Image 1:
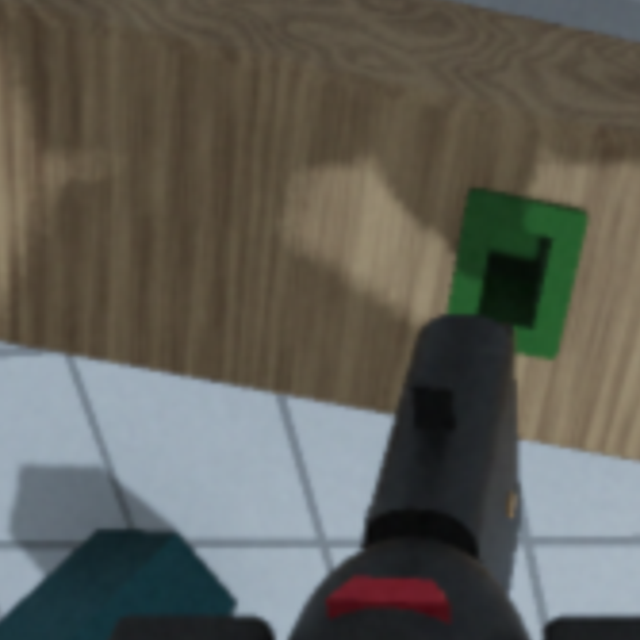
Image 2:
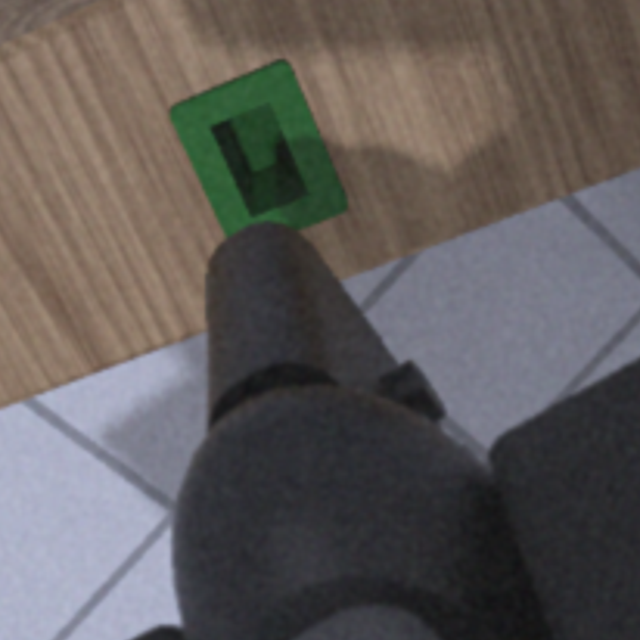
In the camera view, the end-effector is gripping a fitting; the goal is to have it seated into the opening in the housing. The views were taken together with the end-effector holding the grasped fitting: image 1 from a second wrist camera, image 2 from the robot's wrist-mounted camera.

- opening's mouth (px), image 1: (513, 278)
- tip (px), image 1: (486, 360)
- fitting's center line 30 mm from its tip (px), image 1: (441, 580)
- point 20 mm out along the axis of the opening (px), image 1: (505, 371)
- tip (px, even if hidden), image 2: (313, 299)
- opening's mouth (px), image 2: (260, 161)
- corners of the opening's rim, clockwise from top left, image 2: (209, 126), (269, 101), (310, 195), (251, 218)
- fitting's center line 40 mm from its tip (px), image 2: (372, 571)
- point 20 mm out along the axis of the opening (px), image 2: (268, 247)
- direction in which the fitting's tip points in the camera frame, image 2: [0.06, -0.35, 0.94]
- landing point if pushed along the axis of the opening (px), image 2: (294, 183)
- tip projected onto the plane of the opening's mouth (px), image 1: (498, 243)
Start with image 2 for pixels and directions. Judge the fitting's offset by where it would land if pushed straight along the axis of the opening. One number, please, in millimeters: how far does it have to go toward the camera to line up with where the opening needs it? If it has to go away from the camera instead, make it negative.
+2.7 mm
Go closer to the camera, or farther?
Closer.
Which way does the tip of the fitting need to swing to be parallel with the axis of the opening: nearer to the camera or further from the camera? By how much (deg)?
nearer, 5.8°
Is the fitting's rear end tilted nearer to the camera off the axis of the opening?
yes
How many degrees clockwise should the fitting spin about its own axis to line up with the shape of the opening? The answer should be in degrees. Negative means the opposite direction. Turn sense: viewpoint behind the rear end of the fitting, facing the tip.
12.3
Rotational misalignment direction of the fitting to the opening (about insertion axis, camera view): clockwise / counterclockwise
counterclockwise
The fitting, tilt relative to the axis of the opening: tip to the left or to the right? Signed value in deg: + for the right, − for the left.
-1.0
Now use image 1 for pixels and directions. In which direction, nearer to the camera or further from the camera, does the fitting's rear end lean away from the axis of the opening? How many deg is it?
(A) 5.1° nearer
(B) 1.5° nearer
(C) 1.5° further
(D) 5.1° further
D
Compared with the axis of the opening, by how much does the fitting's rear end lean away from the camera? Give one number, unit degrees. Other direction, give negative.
5.1
